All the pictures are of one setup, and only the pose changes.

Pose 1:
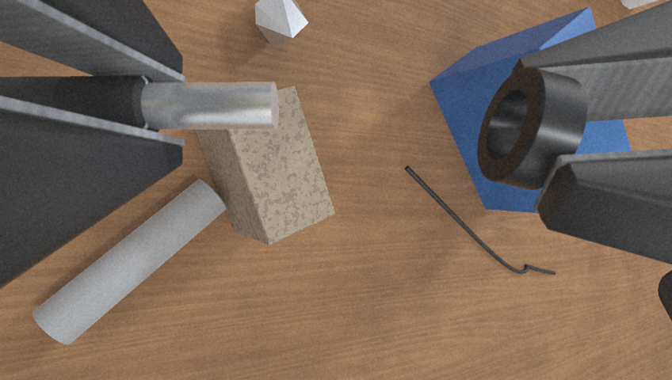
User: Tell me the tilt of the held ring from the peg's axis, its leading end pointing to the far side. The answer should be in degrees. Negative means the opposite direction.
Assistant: -4
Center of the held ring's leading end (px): (505, 124)

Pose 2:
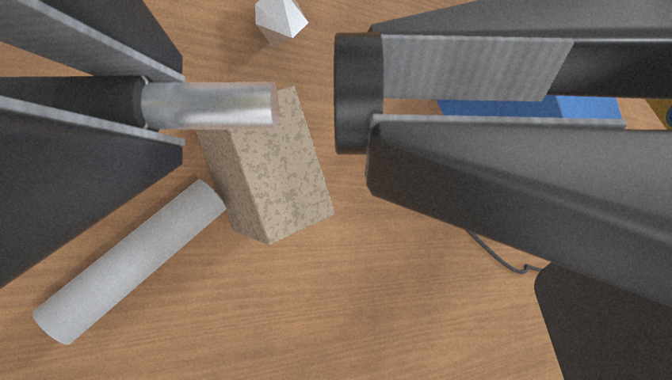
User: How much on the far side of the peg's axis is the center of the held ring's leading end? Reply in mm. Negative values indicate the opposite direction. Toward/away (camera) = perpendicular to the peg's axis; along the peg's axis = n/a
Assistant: -0.9
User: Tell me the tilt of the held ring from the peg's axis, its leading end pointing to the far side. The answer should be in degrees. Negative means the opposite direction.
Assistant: 0
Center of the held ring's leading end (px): (335, 95)

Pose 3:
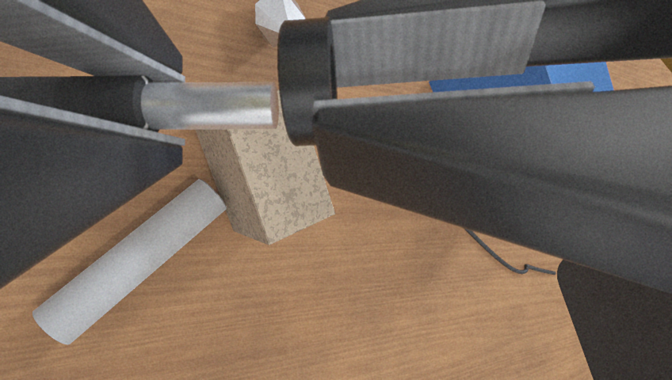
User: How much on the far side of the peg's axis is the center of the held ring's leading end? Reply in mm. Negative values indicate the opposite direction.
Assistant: -2.1
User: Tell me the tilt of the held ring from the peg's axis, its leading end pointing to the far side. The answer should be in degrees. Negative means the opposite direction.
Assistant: 2
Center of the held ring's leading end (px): (290, 85)

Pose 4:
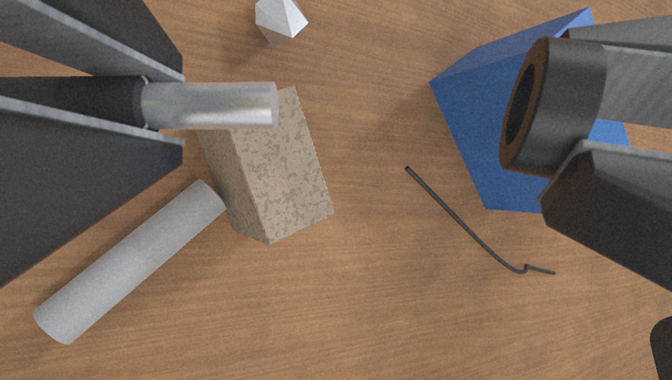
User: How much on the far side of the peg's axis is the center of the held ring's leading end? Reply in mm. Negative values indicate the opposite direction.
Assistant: -6.3
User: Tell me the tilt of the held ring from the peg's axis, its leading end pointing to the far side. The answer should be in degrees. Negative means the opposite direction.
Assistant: 12
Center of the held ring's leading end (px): (519, 105)

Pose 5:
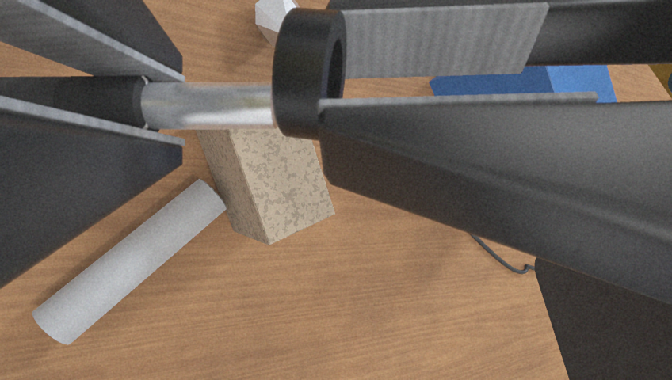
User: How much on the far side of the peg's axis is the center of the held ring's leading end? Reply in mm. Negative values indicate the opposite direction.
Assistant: -2.8
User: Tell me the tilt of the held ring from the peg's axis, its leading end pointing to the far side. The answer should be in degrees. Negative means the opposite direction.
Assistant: 9
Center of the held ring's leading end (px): (291, 74)

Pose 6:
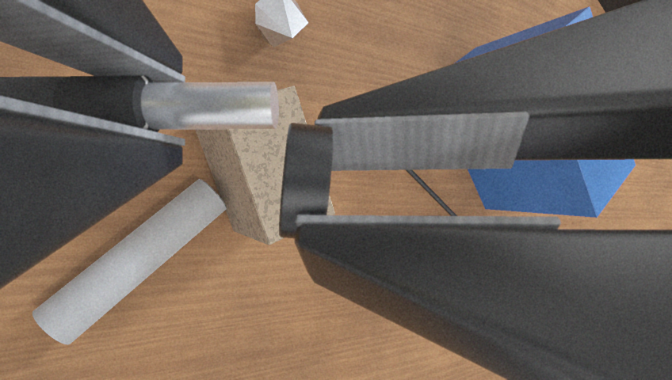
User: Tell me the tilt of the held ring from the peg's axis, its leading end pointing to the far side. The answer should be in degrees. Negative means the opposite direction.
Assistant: -6
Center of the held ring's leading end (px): (284, 179)

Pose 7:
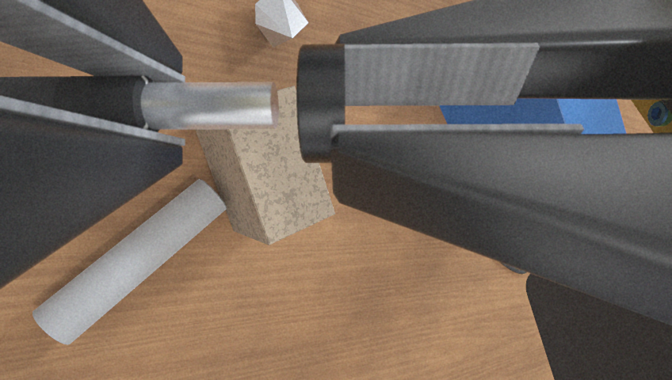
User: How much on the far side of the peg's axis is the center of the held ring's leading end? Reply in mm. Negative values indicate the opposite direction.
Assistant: 0.0
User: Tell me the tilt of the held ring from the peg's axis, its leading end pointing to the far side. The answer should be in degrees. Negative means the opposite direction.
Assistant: 0
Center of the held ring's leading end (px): (303, 105)

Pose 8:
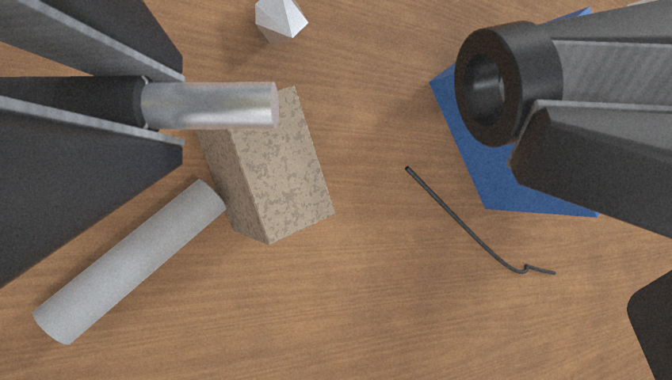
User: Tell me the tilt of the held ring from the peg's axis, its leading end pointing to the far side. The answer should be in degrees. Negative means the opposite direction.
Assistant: -13
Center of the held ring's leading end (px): (482, 91)
